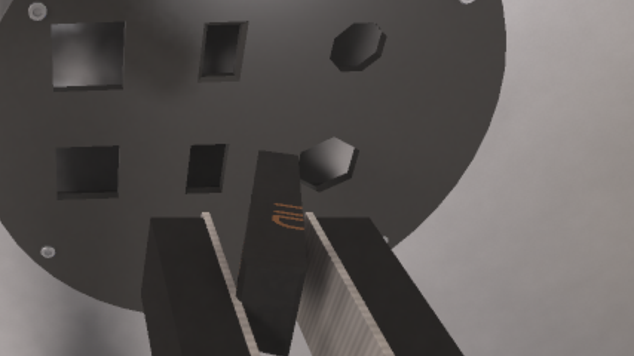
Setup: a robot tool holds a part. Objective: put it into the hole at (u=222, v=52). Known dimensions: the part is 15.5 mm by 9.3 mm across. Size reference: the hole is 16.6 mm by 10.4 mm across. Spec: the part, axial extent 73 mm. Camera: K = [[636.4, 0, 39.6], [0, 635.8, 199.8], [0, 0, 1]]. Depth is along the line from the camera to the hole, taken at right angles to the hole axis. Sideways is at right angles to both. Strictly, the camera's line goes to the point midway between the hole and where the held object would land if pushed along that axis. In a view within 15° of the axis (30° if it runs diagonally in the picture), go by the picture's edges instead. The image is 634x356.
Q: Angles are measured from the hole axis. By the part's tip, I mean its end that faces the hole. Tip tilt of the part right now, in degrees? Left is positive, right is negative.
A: -7.1°
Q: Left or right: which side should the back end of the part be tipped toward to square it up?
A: Right
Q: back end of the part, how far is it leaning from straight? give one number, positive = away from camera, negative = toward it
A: -25.4°
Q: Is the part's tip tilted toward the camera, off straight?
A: No.
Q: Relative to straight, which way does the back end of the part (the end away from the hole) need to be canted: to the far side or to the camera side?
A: Far side
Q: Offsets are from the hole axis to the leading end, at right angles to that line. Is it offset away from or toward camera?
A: Away
